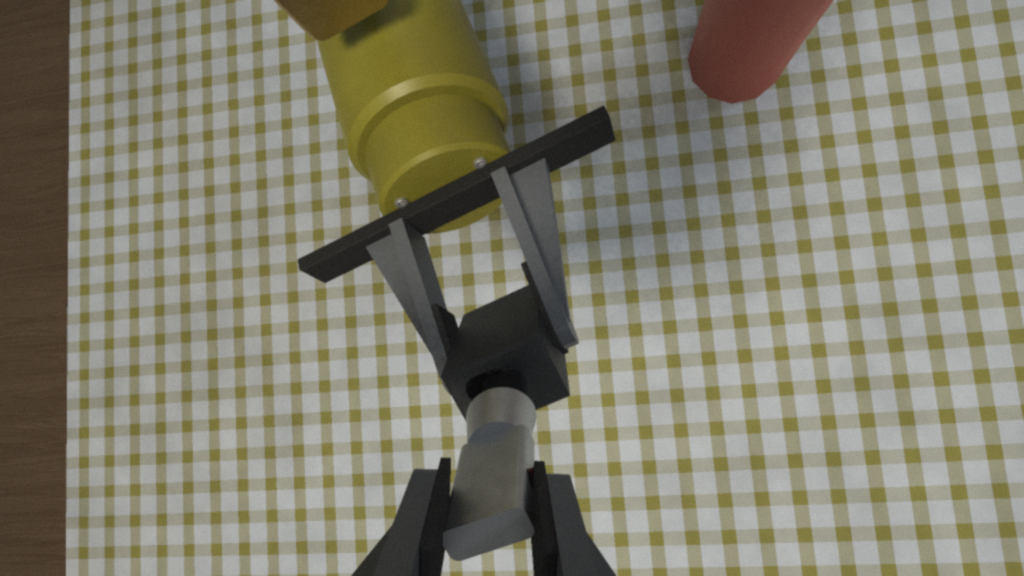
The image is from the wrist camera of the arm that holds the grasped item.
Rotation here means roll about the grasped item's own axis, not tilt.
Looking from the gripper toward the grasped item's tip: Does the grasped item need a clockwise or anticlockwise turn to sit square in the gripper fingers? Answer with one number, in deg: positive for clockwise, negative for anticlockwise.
26
